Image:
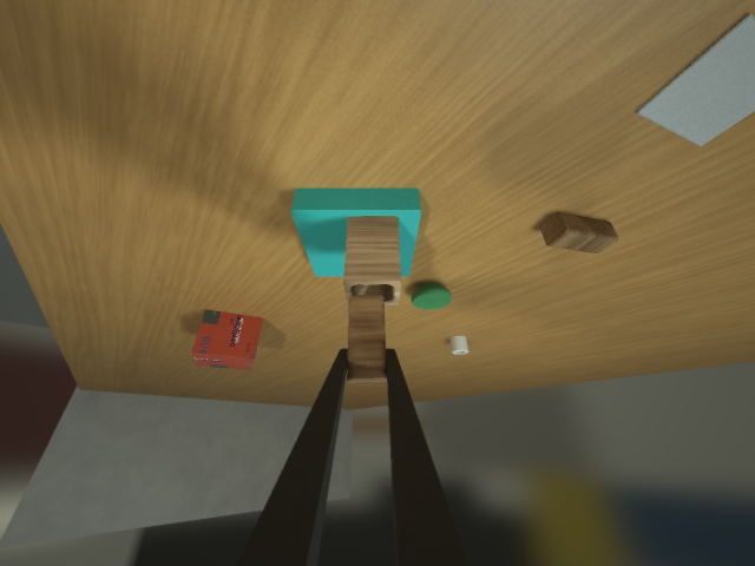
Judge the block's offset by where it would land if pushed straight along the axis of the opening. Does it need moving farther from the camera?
Yes.
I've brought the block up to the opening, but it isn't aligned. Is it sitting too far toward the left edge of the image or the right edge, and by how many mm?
The left edge, 3.6 mm
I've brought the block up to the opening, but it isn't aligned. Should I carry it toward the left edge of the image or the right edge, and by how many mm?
The right edge, 3.6 mm
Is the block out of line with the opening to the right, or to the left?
left
